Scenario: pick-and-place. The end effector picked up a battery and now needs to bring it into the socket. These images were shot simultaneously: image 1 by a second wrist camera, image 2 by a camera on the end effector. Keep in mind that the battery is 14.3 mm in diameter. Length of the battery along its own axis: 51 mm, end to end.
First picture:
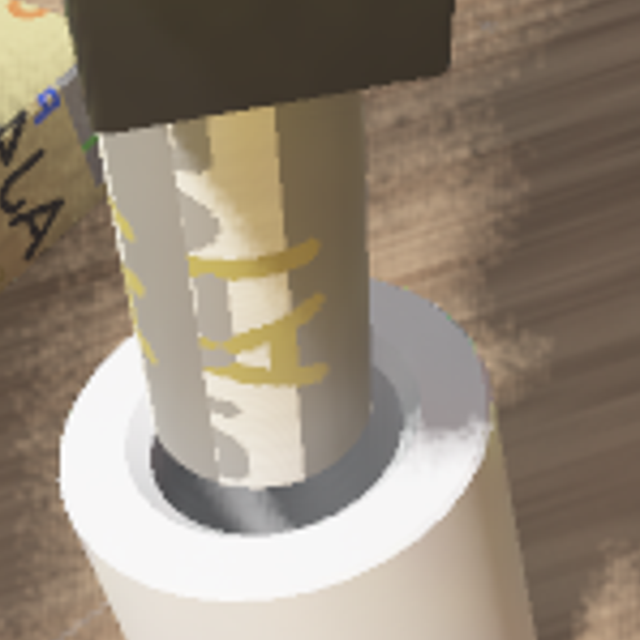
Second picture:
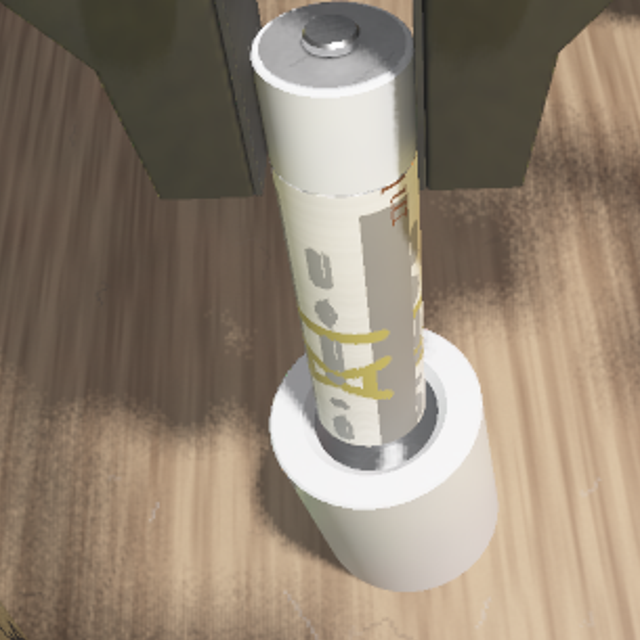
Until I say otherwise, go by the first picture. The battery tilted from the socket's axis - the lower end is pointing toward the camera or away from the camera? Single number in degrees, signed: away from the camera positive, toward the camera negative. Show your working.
If it were straight, the battery would be seen about 46° from end-on
It's seen about 39° from end-on
Its upper end leans 46 - 39 = 7° toward the camera, so its lower end points away from the camera
Answer: +7
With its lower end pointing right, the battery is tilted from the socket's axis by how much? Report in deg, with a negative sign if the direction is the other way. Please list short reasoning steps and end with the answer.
Lower end at (261, 402)
20 mm back along its center line: (237, 177)
If it were straight, that would be at (184, 159)
The difference has a component of 44.4 px right
At about 17.9 px/mm, that's 44.4 / 17.9 = 2.5 mm
Its upper end leans asin(2.5 / 20) = 7° that way, so its lower end points left
Answer: -7
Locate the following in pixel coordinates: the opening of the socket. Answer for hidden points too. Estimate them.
(271, 421)
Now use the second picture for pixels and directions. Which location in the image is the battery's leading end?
(370, 404)
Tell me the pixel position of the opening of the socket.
(374, 409)
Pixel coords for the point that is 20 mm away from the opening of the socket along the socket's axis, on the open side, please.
(341, 321)
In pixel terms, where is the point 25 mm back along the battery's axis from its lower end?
(355, 260)
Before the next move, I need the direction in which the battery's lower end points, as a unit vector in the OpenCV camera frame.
[0.02, 0.54, 0.84]
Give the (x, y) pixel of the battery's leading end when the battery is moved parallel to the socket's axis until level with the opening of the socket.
(373, 411)
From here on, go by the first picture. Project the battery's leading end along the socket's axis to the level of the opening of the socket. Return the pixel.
(267, 422)
